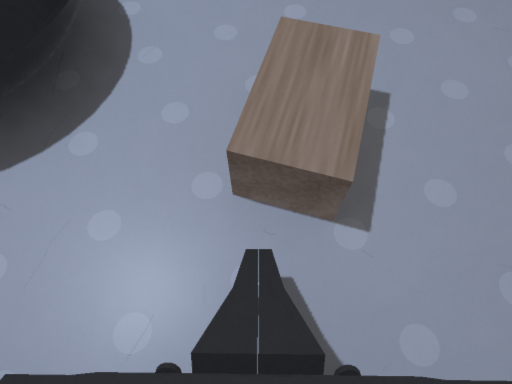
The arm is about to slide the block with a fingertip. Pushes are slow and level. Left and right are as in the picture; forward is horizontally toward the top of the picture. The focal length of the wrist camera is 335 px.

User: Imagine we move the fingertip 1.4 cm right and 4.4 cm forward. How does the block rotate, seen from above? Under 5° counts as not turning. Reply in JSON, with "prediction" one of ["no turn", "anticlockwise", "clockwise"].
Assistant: {"prediction": "no turn"}

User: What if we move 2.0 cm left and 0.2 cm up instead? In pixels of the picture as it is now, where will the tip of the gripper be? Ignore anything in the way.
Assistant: (204, 267)

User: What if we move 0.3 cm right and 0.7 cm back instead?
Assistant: (267, 287)

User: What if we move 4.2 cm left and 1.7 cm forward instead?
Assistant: (153, 228)
